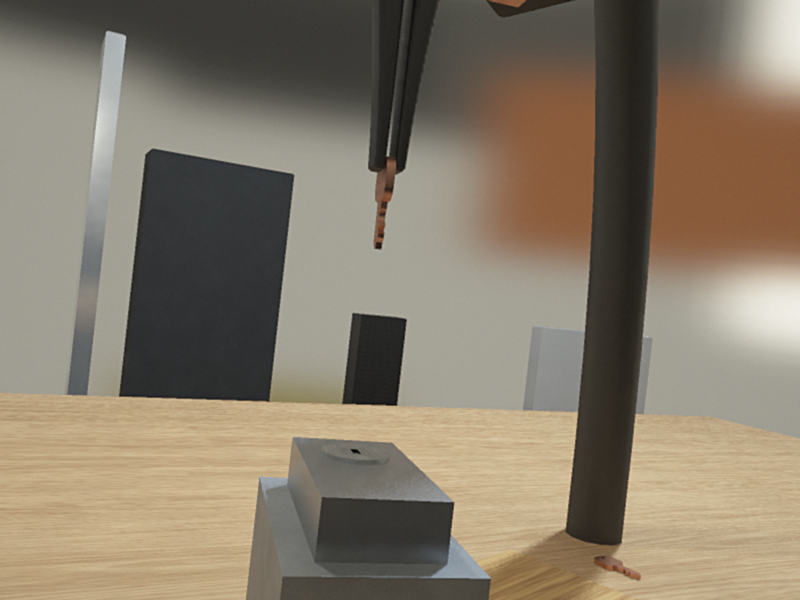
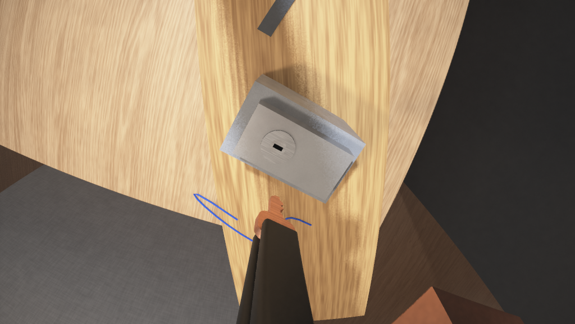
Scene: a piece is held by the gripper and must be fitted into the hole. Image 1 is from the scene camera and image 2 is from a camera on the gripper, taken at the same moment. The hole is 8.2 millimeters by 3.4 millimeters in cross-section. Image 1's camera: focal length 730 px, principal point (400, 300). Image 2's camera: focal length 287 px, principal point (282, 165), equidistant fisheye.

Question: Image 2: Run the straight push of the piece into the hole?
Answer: Yes. It's lined up and straight, so slide it straight in.
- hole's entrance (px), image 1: (355, 451)
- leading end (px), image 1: (377, 249)
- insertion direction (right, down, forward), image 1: [-0.11, 0.99, 0.01]
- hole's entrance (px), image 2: (277, 147)
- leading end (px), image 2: (276, 198)
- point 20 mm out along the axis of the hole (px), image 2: (277, 155)
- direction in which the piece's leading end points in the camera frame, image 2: [0.00, -0.38, 0.93]
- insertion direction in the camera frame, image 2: [-0.01, -0.37, 0.93]
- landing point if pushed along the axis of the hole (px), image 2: (277, 147)
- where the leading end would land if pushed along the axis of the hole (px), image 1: (354, 451)
